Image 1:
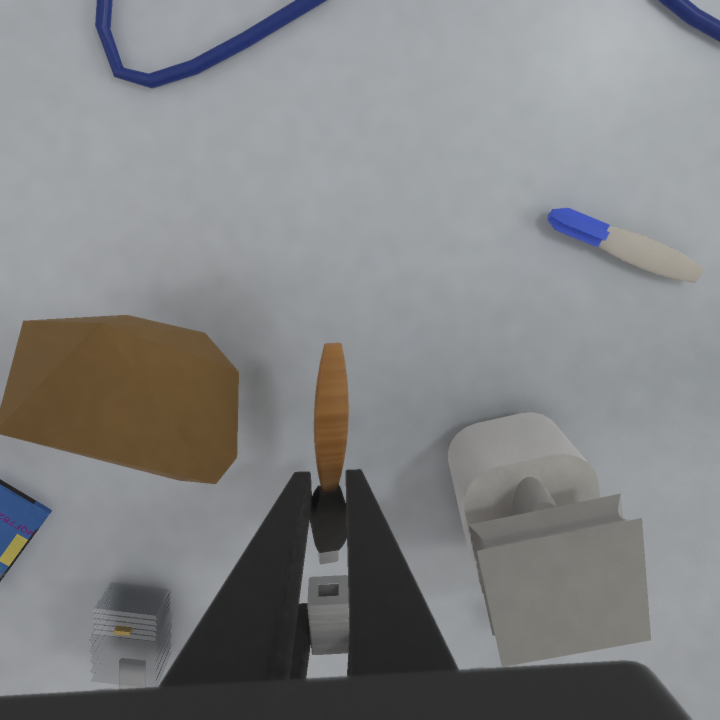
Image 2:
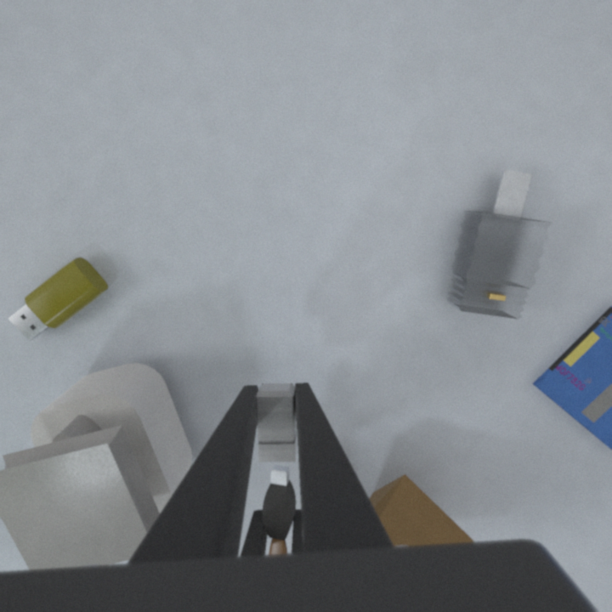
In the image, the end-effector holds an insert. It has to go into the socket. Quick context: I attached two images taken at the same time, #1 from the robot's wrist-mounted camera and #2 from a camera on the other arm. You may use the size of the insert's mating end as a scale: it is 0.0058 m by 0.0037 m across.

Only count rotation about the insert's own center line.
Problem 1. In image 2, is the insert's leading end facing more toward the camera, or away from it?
toward

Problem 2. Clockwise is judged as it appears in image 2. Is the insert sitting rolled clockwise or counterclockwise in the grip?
clockwise

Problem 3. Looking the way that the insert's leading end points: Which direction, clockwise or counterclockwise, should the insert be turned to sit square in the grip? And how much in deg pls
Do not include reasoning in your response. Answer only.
11° clockwise

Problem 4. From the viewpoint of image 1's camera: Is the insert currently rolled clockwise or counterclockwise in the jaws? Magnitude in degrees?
11° counterclockwise
